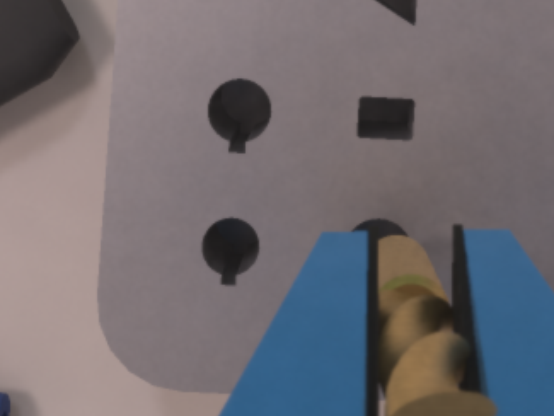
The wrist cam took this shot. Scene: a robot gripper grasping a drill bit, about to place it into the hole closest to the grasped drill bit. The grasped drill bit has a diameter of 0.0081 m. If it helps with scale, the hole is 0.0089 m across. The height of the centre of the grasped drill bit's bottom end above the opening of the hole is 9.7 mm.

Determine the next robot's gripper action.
Swing the drill bit's rear end 4° toward the bottom of the picture, pivoting on its leading end. Move the drill bit 2.1 mm to the left. Then slide it straight in.
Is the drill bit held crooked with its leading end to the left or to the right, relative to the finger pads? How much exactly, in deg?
Left, 2°
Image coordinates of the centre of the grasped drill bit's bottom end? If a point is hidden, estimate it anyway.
(396, 268)
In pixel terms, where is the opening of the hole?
(377, 254)
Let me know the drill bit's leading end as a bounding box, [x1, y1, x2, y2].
[369, 241, 422, 296]
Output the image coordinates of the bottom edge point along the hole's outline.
(377, 289)
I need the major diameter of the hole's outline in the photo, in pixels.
71 px
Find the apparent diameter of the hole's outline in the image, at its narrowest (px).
69 px
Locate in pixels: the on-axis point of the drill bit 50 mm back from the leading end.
(417, 340)
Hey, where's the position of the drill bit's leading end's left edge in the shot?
(369, 268)
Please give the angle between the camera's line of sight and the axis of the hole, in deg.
11°
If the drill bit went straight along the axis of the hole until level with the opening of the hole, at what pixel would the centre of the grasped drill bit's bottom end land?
(394, 253)
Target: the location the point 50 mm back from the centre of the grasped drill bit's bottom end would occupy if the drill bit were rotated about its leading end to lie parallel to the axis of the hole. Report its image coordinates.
(408, 379)
